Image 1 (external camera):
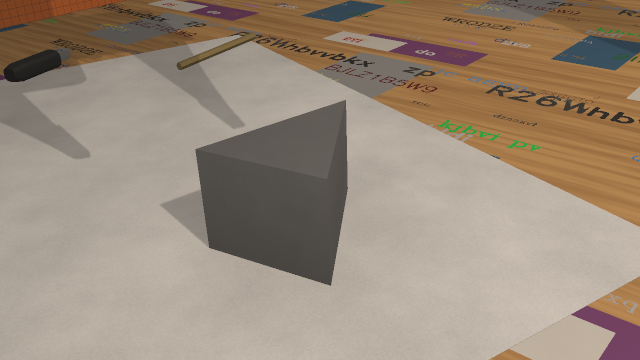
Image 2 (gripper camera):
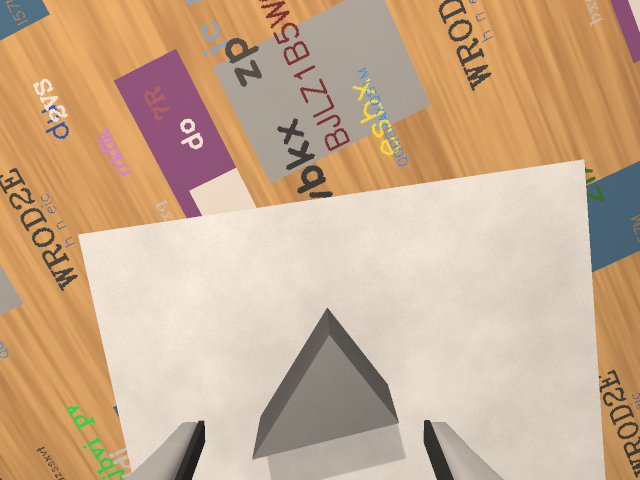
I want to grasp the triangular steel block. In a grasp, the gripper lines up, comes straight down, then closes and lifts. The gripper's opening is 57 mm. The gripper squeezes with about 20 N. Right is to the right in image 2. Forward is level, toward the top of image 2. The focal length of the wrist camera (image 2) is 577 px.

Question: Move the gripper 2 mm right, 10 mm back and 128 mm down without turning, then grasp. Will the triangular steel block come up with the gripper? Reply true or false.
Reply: false

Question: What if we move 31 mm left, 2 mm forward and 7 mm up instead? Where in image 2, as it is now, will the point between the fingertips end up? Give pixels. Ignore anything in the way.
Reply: (189, 437)

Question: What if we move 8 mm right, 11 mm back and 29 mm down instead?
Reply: (339, 418)

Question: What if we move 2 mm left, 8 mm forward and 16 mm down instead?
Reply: (306, 375)

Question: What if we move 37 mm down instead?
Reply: (314, 372)

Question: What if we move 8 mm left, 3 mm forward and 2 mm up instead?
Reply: (282, 421)

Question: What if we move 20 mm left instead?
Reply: (238, 431)
